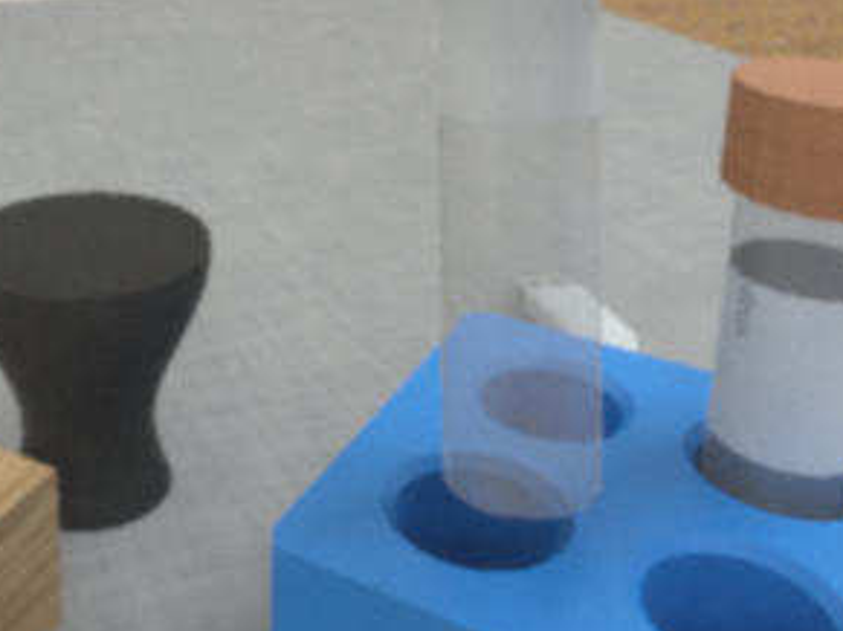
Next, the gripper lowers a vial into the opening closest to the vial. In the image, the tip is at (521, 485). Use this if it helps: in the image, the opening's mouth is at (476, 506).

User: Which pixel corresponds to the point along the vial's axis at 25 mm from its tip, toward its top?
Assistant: (519, 294)
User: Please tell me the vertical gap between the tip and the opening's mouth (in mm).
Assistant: 4
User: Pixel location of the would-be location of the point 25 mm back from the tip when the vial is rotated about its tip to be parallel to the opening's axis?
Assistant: (536, 306)
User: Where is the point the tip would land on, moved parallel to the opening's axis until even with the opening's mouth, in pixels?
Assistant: (518, 515)
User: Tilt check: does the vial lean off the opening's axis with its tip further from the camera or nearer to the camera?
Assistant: nearer
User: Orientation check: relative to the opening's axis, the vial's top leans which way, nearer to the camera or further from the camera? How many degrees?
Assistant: 7 degrees further
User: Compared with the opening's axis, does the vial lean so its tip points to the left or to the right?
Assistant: right
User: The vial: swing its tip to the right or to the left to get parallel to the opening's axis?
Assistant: left
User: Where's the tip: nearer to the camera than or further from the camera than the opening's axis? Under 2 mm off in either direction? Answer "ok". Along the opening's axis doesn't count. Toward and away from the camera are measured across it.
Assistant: ok
